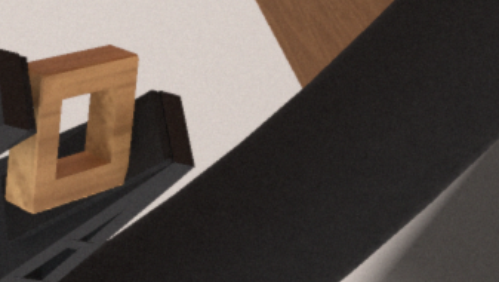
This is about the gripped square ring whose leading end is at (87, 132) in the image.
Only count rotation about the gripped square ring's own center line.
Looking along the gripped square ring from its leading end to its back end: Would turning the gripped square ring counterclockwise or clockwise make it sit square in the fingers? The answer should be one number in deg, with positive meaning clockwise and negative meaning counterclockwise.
+17.8
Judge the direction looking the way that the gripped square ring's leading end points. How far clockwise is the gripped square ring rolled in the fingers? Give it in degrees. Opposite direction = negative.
+17.8
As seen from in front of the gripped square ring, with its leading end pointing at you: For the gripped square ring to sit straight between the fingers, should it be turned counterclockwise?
no
